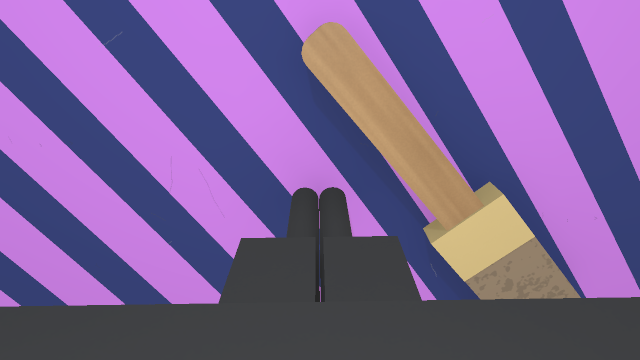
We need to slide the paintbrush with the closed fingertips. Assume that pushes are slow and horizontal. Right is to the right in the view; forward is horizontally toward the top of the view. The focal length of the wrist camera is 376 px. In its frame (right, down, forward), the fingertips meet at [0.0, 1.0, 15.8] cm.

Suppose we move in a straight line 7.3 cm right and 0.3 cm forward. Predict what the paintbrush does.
It slides, and turns clockwise by about 25° (seen from above).

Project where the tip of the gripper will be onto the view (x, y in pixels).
[493, 196]

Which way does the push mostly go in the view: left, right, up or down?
right

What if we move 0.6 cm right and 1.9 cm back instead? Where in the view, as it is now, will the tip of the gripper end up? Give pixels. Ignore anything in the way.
[333, 242]
